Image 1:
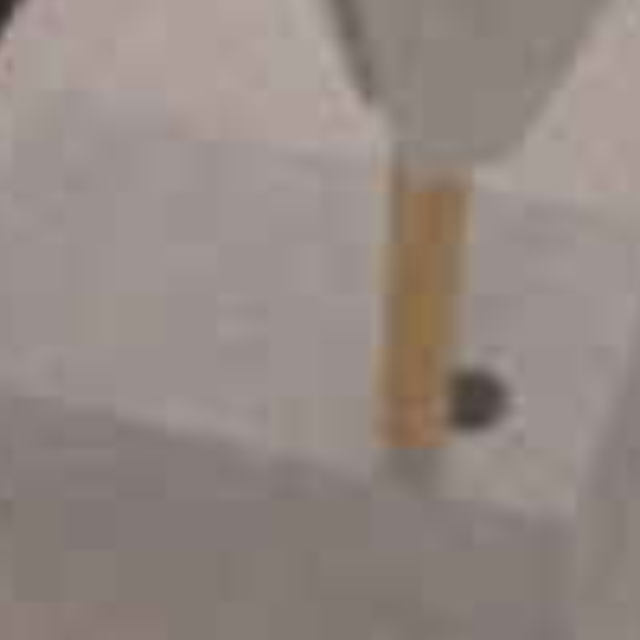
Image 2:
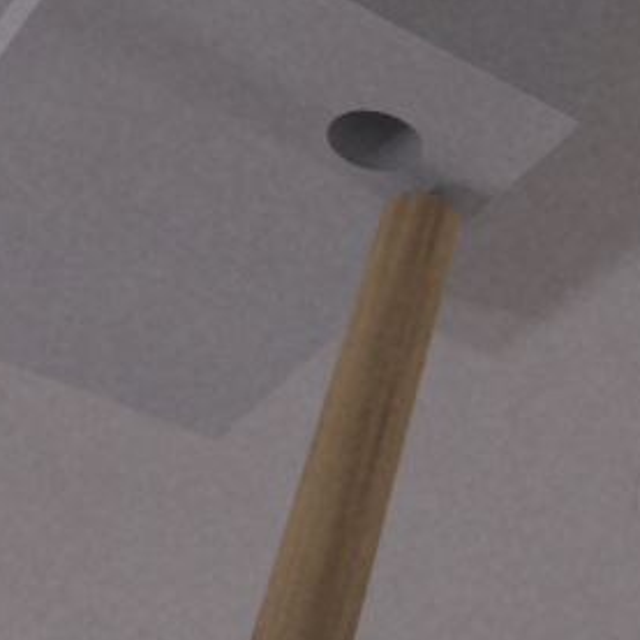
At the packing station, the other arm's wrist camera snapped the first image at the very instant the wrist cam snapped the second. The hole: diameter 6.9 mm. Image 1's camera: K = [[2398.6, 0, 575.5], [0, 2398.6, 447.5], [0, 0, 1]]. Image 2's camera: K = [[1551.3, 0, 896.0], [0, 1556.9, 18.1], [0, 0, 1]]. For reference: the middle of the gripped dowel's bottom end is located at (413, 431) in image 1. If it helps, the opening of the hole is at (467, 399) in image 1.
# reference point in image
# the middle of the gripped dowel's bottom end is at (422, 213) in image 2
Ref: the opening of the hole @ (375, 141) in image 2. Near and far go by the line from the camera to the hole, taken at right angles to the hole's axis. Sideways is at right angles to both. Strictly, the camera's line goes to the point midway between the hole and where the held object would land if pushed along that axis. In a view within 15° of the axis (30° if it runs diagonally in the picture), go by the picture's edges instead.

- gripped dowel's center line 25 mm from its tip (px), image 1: (426, 223)
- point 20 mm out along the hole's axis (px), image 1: (464, 239)
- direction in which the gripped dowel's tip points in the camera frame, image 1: [-0.09, 0.61, 0.78]
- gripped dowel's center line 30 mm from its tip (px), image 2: (318, 585)
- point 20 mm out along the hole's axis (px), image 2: (301, 380)
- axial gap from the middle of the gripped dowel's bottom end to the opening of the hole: 2 mm
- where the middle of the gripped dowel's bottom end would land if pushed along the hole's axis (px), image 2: (427, 193)
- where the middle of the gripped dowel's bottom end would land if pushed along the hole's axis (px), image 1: (414, 445)
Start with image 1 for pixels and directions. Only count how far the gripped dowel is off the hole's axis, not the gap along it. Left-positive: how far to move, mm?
-5 mm
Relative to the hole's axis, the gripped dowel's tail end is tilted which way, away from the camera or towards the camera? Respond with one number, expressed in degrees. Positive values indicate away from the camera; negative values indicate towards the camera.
1
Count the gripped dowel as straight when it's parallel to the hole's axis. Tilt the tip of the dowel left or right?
Right
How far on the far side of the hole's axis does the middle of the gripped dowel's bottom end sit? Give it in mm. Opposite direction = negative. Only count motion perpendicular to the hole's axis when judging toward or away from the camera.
-5
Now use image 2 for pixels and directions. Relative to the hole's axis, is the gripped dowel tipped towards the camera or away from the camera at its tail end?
towards
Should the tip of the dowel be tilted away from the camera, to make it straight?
No
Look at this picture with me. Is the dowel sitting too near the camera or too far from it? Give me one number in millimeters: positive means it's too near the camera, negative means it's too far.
-5 mm
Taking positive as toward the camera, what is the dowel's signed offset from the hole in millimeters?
-5 mm
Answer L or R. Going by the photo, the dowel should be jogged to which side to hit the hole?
L
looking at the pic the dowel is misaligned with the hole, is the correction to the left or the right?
to the left
